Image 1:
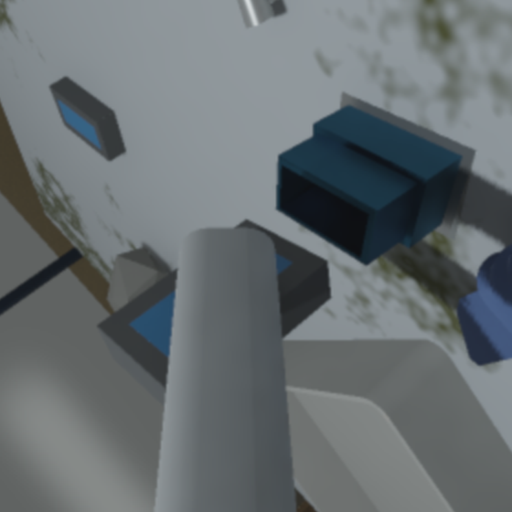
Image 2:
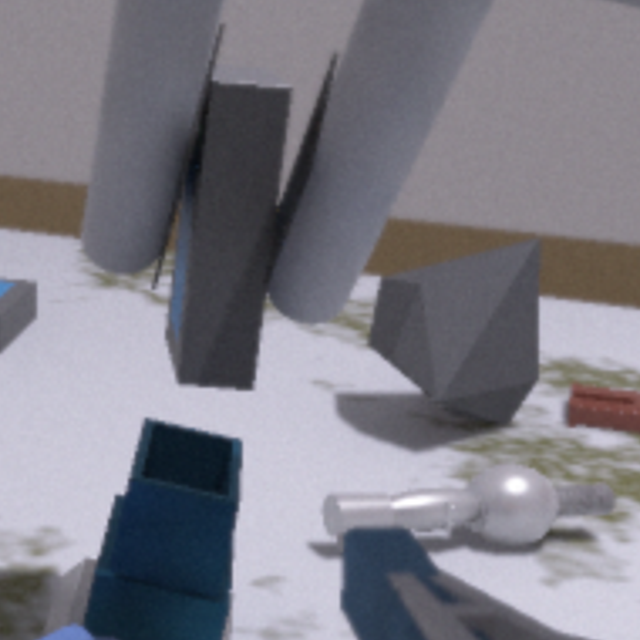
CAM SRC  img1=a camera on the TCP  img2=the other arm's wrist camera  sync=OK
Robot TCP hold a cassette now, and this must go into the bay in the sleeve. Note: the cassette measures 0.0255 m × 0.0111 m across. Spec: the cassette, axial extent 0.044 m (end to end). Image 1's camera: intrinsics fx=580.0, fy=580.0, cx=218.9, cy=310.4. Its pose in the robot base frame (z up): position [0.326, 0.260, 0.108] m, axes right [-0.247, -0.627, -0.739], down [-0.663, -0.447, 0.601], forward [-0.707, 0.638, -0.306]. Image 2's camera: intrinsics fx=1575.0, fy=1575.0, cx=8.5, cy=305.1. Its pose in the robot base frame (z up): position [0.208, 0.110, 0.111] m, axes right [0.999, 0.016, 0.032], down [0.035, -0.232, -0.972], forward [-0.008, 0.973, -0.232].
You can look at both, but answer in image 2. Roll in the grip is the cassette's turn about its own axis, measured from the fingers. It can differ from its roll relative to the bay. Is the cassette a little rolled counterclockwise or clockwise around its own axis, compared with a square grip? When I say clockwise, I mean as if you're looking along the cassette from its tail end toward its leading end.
counterclockwise
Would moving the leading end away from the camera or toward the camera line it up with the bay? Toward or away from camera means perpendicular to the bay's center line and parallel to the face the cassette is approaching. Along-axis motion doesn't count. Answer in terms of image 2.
away
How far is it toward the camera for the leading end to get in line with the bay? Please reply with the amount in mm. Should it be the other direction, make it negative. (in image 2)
-6
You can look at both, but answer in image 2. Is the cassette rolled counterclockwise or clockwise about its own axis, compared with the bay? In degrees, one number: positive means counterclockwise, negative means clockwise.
8
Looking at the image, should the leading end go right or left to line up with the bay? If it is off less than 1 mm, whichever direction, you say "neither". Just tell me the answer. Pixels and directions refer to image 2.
neither
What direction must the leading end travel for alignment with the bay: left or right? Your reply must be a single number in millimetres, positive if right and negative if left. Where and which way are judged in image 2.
1
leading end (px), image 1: (288, 256)
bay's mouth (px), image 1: (320, 210)
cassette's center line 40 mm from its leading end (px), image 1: (152, 361)
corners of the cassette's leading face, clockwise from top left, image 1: (247, 218), (328, 260), (332, 297), (254, 253)
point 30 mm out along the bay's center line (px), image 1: (229, 267)
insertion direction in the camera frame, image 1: [0.75, -0.50, 0.42]
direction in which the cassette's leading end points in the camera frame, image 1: [0.74, -0.57, 0.35]
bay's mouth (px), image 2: (189, 457)
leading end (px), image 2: (207, 363)
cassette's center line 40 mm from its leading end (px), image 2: (238, 100)
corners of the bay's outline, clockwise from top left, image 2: (154, 421), (233, 439), (229, 497), (141, 476)
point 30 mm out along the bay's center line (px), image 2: (231, 275)
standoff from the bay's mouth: 17 mm
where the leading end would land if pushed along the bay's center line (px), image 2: (182, 468)
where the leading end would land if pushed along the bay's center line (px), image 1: (338, 223)
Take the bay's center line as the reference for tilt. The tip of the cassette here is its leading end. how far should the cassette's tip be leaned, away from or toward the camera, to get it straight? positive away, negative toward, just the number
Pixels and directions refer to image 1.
+4°
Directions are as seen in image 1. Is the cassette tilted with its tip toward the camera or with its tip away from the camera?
It's tilted 4° with its tip toward the camera.
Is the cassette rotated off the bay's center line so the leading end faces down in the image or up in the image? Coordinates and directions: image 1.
up
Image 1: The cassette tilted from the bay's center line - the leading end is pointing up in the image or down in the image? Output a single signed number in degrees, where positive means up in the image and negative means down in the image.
4
